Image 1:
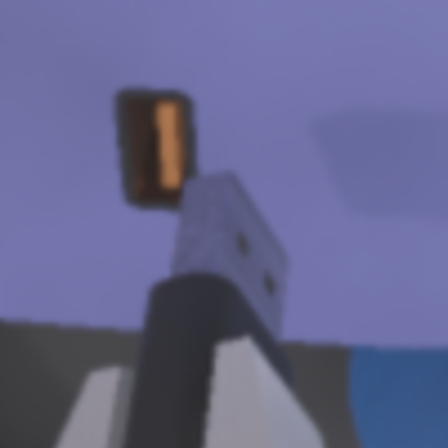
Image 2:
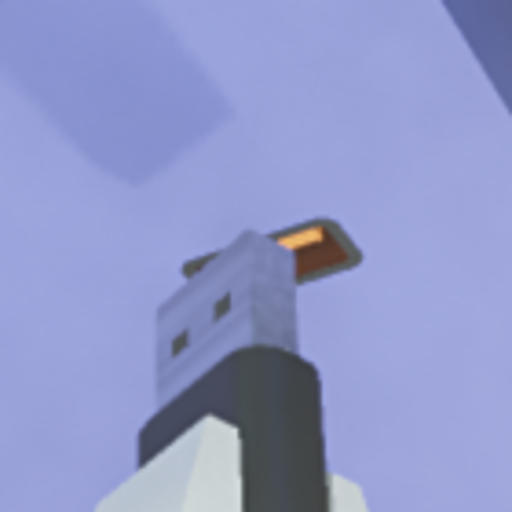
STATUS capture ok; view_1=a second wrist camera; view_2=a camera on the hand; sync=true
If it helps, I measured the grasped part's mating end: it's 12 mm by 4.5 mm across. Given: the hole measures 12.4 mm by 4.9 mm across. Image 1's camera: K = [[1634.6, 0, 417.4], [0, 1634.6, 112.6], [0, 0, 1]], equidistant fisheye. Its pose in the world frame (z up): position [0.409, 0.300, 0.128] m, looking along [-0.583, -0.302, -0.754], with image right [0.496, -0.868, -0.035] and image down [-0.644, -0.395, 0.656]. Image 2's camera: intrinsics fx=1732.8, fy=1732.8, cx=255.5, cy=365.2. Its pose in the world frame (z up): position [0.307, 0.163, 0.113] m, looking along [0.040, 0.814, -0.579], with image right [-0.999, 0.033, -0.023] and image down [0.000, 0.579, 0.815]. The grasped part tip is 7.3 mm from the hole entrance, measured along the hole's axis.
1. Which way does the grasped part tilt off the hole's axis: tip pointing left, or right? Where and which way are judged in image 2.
Left
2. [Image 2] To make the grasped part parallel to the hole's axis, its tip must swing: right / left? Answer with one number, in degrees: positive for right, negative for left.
3
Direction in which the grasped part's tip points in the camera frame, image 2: [-0.03, -0.79, 0.61]
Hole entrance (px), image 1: (157, 151)
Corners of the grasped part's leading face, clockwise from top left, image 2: (154, 308), (248, 224), (295, 248), (200, 329)
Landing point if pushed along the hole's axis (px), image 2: (226, 206)
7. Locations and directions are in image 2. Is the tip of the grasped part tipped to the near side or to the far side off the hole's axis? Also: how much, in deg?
2° to the far side
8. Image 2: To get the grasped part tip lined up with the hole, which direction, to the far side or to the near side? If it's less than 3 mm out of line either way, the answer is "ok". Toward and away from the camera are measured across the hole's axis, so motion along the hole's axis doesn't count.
Far side
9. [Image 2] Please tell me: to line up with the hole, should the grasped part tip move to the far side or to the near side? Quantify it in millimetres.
7.2 mm to the far side
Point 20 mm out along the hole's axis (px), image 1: (120, 320)
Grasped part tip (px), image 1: (238, 218)
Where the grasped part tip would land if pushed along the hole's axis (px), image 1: (248, 160)
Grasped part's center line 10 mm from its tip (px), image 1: (226, 311)
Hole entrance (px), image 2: (271, 264)
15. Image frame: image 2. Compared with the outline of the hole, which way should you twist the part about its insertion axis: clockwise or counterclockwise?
Twist it clockwise.
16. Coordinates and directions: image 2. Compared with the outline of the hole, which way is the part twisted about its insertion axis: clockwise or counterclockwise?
It's twisted counterclockwise.
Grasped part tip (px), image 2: (223, 278)
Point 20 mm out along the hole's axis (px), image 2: (267, 468)
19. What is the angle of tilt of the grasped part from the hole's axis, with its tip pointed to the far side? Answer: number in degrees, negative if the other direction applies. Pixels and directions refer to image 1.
-4
